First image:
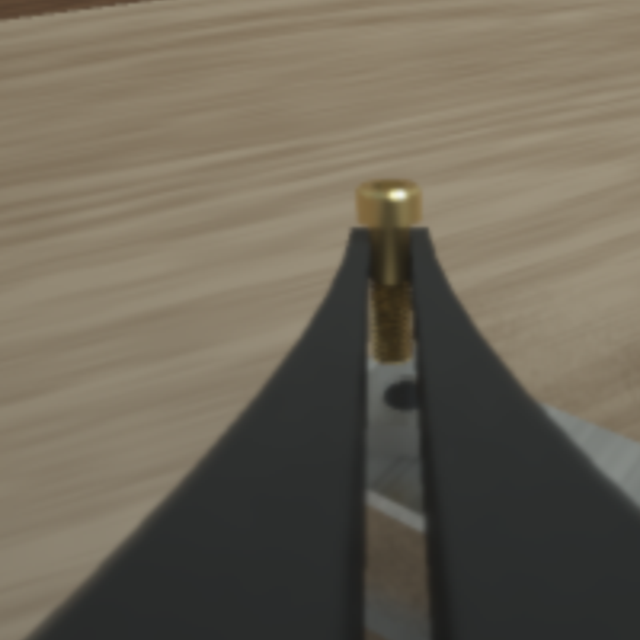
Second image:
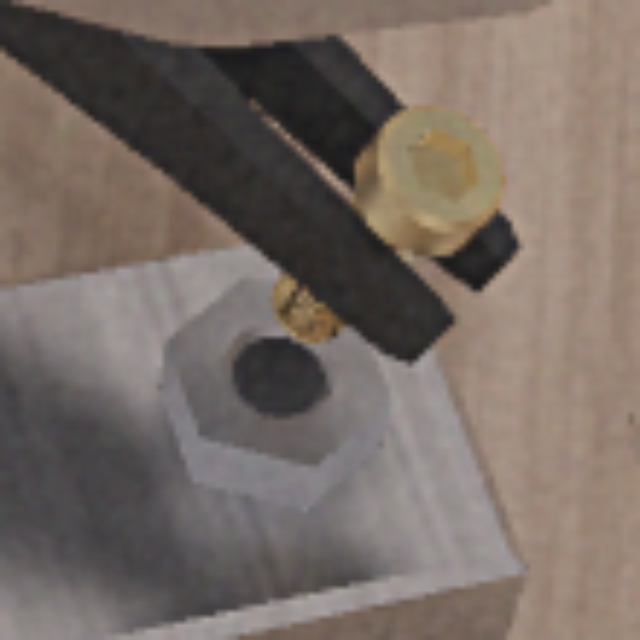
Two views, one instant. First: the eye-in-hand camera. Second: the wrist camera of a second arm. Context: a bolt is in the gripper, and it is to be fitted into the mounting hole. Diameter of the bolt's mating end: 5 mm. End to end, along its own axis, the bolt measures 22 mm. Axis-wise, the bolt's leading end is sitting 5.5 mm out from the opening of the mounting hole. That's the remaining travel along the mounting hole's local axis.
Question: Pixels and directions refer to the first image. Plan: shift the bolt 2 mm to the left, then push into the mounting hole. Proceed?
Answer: Not yet. That move goes the wrong way. Swing the bolt's back end 17° toward the viewer, pivoting on its tip. Move the bolt 2 mm to the right. Then guide it straight in.
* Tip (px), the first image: (392, 357)
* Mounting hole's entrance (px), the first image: (406, 392)
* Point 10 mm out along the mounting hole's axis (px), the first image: (405, 330)
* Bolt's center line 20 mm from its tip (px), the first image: (388, 199)
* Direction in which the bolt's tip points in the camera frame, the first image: [0.00, 0.99, 0.17]
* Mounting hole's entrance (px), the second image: (279, 370)
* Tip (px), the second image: (307, 306)
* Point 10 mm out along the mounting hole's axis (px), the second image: (297, 281)
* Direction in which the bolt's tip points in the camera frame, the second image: [-0.50, 0.25, 0.83]
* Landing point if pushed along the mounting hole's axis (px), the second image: (297, 355)
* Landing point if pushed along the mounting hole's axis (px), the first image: (393, 391)

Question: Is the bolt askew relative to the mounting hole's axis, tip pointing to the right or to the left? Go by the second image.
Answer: Left

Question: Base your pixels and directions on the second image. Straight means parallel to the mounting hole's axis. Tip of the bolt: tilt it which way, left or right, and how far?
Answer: 16° to the right
